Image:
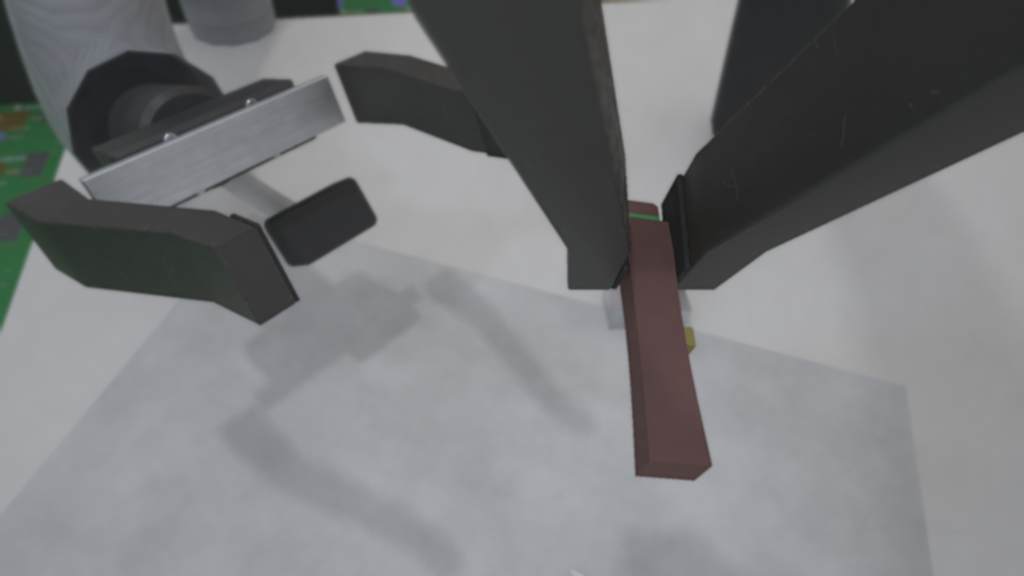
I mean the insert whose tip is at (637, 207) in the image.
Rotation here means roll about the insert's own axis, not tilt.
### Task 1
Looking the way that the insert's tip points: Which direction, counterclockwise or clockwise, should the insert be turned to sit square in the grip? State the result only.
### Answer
Counterclockwise
